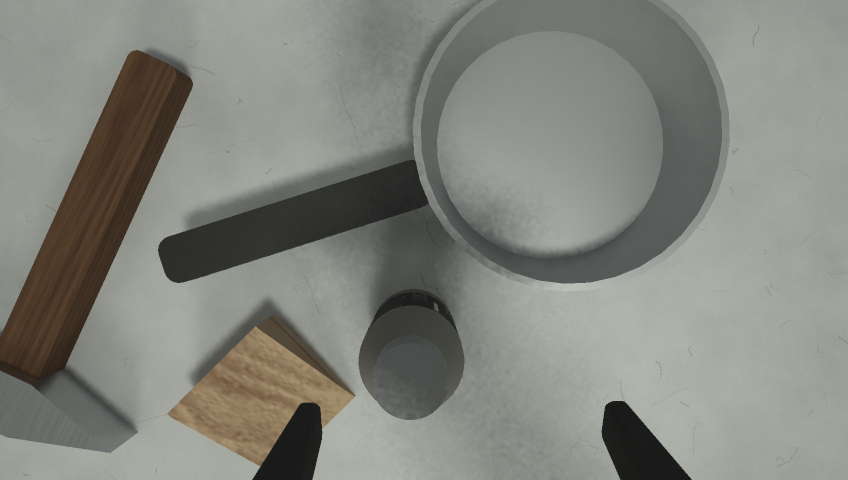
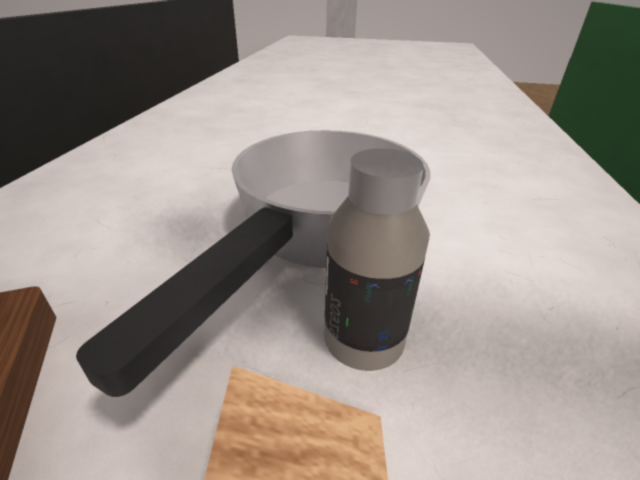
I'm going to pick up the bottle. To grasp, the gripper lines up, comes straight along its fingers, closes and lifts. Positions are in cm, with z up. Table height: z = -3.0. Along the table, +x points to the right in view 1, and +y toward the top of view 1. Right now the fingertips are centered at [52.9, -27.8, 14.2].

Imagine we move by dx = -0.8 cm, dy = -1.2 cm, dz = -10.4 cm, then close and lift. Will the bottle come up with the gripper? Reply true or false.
true

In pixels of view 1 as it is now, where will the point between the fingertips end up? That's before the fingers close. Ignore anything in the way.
[425, 364]

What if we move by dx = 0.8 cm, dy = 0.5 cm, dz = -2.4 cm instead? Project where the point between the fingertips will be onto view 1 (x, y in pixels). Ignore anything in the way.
[483, 373]

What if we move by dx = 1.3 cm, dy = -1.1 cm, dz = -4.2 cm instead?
[493, 409]

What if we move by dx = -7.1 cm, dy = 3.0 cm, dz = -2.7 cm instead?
[205, 285]

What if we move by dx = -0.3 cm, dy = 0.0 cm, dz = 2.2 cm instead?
[454, 456]
